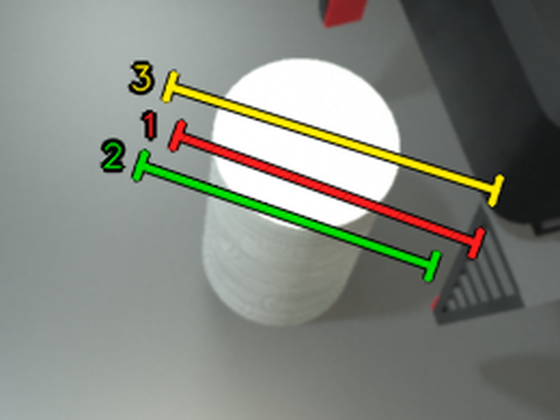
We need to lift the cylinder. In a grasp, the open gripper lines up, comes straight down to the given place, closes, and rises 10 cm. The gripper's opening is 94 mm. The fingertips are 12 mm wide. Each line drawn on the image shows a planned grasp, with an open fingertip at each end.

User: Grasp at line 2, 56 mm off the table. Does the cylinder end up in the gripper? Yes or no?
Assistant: Yes
